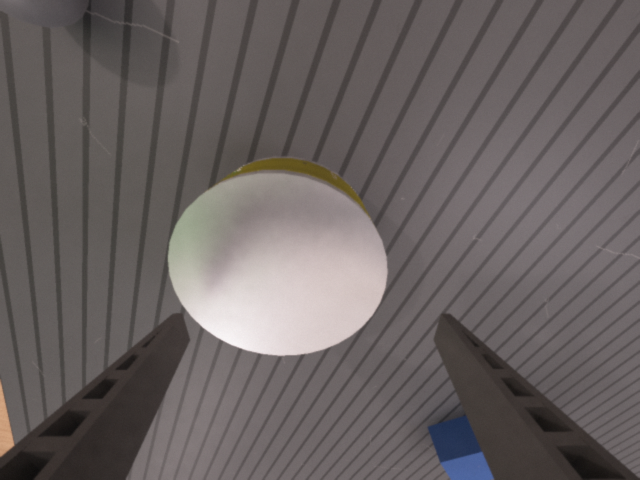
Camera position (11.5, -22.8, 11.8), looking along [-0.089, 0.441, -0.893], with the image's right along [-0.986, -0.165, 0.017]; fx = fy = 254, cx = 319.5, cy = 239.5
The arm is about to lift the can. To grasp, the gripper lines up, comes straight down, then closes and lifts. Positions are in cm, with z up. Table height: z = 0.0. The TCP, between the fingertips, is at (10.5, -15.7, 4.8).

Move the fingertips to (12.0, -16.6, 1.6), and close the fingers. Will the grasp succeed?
Yes.
